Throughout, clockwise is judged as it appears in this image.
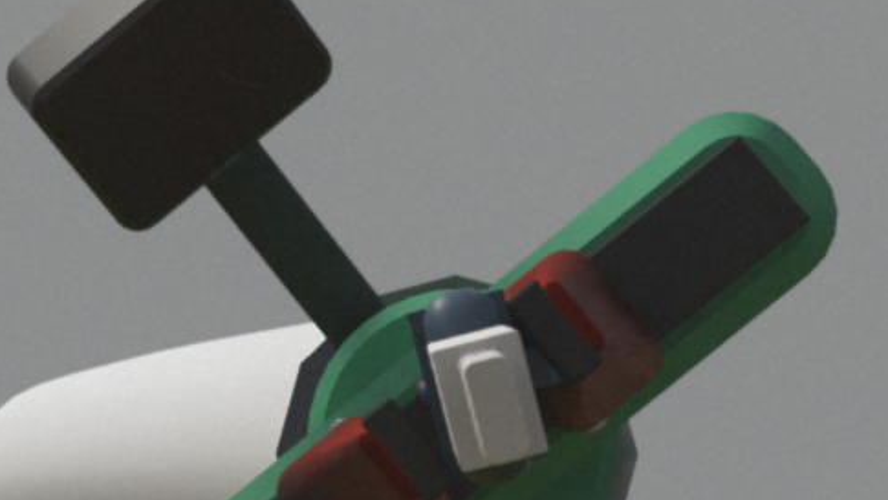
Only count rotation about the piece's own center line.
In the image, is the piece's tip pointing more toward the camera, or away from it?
toward
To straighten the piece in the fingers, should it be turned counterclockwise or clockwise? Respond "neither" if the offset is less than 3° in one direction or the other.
counterclockwise
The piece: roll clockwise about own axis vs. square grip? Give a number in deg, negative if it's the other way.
25
